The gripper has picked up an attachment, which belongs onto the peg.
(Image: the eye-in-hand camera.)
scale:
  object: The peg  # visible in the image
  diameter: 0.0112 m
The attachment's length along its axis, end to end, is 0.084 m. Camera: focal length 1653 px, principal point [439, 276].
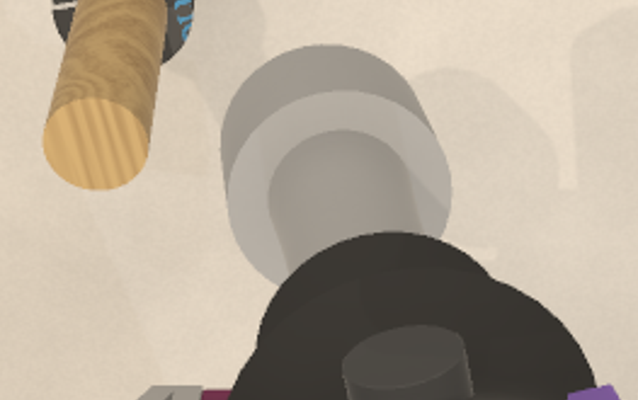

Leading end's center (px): [324, 143]
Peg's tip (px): [95, 145]
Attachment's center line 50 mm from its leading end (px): [387, 355]
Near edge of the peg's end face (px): [97, 98]
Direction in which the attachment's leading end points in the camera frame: [-0.16, -0.41, 0.90]
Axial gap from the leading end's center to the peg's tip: 2.6 mm
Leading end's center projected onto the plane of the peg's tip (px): [324, 132]
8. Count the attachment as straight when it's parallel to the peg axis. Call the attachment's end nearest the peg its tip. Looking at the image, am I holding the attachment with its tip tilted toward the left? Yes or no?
Yes
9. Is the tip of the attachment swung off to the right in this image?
No.
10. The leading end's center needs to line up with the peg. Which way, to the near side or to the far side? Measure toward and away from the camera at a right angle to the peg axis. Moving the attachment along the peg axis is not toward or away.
Far side
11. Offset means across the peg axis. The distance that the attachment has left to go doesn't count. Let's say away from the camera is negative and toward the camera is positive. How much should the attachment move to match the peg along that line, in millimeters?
-3.9 mm
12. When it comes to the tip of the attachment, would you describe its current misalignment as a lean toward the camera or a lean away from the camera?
Away
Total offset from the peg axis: 24.5 mm
